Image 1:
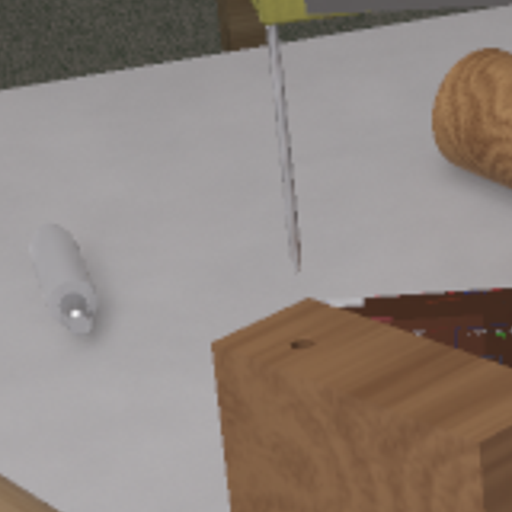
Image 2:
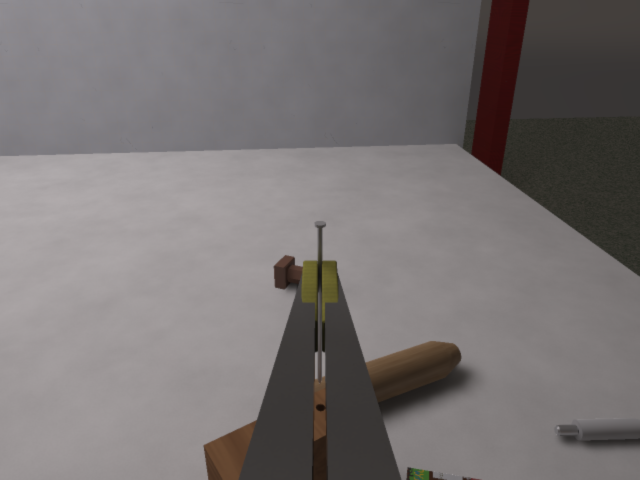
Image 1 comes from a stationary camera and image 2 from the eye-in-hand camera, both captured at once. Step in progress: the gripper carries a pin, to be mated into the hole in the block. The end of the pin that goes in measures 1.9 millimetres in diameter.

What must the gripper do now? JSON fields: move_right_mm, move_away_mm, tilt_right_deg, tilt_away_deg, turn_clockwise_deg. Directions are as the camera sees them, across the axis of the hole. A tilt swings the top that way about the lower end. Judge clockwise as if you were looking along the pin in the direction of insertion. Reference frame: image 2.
{"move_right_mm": 0.4, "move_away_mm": 0.2, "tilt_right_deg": 0, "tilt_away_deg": 0, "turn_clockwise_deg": 0}
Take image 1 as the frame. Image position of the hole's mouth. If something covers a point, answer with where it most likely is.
x=302, y=343
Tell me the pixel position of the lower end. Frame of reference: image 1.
x=297, y=272
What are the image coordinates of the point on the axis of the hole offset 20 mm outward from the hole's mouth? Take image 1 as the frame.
x=291, y=233
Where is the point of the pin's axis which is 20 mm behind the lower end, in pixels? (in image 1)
x=285, y=160
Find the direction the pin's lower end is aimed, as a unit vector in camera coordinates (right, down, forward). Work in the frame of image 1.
[0.04, 0.91, 0.41]
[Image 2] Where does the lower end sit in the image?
x=319, y=384
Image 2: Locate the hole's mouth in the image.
x=320, y=407
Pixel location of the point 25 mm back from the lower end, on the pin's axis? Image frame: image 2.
x=319, y=334
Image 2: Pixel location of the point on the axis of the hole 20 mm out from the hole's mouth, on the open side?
x=320, y=370
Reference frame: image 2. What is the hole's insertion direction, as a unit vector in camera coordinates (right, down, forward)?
[0.00, 0.90, 0.43]
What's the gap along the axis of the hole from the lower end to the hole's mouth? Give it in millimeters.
13.1 mm
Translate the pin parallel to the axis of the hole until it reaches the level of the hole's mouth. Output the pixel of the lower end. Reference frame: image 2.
x=319, y=407
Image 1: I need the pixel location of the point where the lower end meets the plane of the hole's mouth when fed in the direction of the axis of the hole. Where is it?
x=304, y=344
